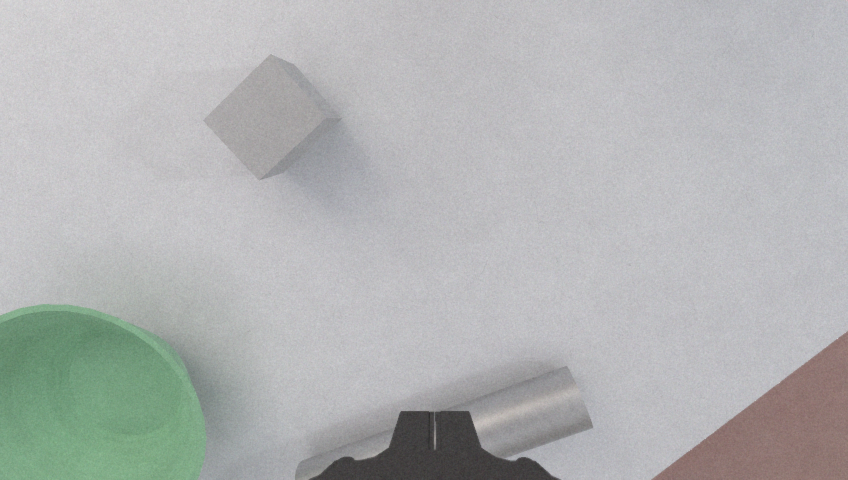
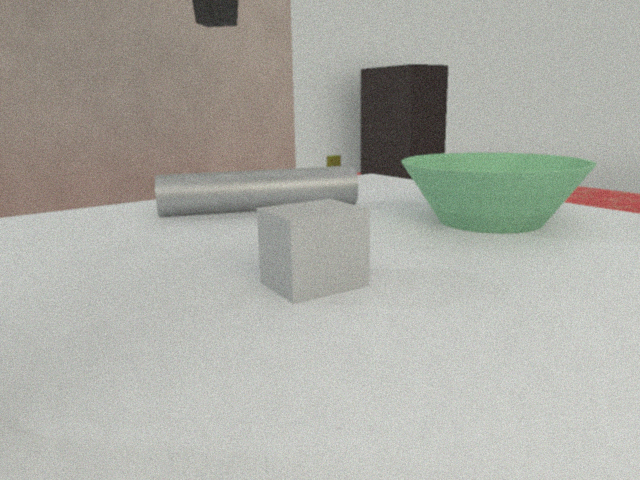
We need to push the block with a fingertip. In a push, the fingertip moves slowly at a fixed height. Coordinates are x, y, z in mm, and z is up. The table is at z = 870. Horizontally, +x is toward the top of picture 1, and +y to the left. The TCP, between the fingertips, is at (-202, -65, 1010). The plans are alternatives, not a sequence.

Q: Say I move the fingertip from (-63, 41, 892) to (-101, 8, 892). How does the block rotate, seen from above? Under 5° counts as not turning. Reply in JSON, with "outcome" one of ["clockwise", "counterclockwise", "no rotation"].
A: {"outcome": "clockwise"}

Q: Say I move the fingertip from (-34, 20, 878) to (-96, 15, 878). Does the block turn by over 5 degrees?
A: Yes

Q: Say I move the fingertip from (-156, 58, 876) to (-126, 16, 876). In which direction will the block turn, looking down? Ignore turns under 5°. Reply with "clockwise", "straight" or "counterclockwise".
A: counterclockwise

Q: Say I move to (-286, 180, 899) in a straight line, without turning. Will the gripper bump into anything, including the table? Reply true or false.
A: true

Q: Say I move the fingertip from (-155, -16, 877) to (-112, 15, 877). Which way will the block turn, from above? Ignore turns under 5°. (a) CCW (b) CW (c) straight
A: b

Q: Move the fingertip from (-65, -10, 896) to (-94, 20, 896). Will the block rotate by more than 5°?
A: Yes.
